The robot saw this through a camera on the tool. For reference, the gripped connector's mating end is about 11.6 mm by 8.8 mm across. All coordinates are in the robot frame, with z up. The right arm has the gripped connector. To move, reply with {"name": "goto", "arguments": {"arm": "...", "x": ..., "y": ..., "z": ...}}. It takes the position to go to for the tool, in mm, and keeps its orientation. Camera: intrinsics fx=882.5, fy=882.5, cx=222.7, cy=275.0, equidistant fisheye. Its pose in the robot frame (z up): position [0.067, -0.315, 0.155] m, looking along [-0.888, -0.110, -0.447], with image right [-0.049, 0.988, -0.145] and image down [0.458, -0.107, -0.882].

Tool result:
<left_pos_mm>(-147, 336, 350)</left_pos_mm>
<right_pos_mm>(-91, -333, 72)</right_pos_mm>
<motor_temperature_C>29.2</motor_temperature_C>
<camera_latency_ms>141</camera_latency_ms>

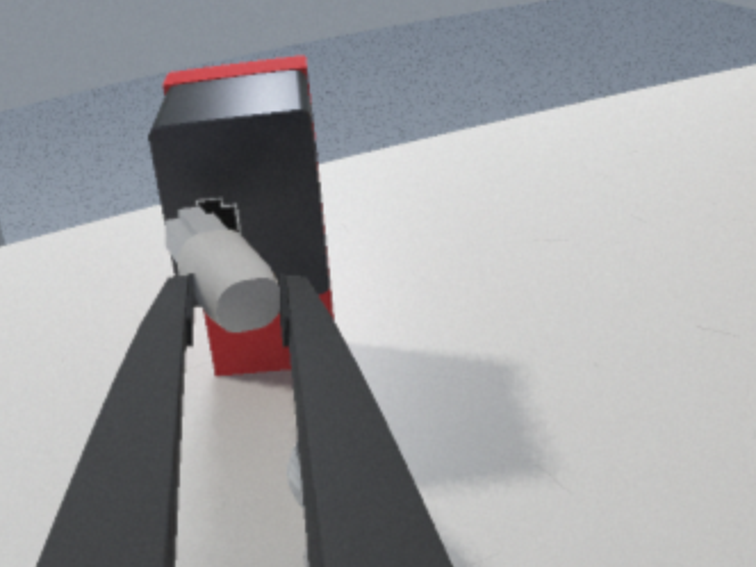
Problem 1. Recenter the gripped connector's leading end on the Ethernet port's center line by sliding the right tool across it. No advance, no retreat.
{"name": "goto", "arguments": {"arm": "right", "x": -91, "y": -329, "z": 67}}
